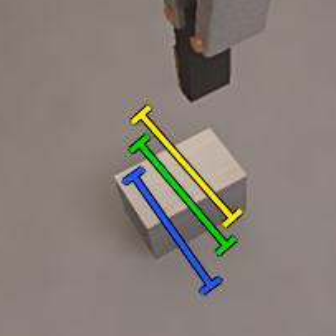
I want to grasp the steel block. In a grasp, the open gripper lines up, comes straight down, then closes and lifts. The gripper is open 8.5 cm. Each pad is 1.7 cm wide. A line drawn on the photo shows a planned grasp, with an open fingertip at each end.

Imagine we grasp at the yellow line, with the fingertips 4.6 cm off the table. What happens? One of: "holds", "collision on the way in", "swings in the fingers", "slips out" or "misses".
misses
